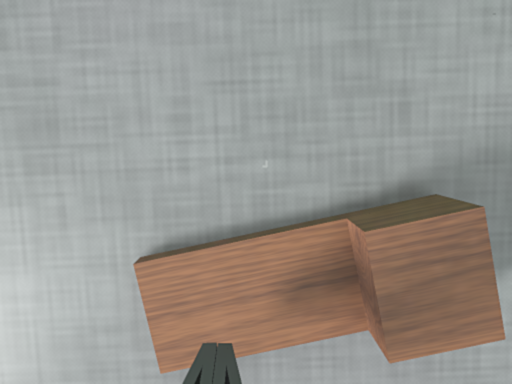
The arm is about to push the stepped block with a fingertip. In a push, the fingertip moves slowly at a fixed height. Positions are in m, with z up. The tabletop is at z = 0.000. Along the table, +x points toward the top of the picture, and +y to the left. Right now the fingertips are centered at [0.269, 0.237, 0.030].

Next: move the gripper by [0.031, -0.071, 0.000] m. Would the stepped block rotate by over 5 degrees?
No

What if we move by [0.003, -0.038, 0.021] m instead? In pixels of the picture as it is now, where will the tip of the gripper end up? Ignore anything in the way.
[348, 383]

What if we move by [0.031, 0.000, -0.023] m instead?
[221, 246]

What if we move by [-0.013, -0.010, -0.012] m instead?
[248, 374]

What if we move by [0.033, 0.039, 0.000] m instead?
[92, 259]
